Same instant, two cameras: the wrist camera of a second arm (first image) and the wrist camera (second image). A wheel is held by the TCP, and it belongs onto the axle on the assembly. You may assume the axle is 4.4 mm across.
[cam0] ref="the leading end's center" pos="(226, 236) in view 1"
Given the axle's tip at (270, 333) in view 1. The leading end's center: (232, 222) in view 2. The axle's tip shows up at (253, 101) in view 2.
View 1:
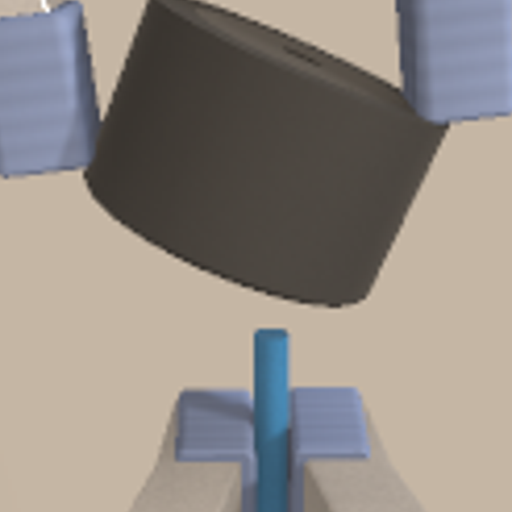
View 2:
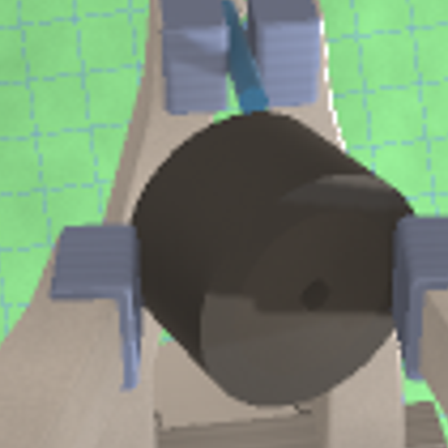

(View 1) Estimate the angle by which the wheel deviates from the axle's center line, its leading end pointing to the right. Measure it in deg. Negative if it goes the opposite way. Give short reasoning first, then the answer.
Leading end at (226, 236)
20 mm back along its center line: (299, 64)
If it were straight, that would be at (223, 48)
The difference has a component of 76.2 px to the right
At about 9.6 px/mm, that's 76.2 / 9.6 = 7.9 mm
Its tail end leans asin(7.9 / 20) = 23° that way, so its leading end points to the left
So: -23
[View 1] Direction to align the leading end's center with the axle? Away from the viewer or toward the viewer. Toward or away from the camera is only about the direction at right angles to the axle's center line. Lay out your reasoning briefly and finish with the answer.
View 1: leading end at (226, 236), axle at (270, 333)
View 2: leading end at (232, 222), axle at (253, 101)
Let g be the gap along the axis, d the offset away from view 1's camera, and s the offset to the right in view 1
s ≈ -5.1 mm
In view 1 it looks 10.7 mm out along the axis: 0.94 g + 0.33 d + 0.01 s = 10.7
In view 2 it looks 14.9 mm out along the axis: 0.45 g - 0.86 d + 0.25 s = 14.9
Solving: g = 15.2 mm, d = -10.8 mm
So: away
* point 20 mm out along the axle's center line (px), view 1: (270, 171)
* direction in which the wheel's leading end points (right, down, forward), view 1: [-0.39, 0.85, 0.37]
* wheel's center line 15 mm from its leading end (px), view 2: (290, 273)
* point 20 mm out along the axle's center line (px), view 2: (274, 167)
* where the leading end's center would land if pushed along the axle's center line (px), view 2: (219, 170)
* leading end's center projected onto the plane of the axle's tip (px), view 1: (228, 365)
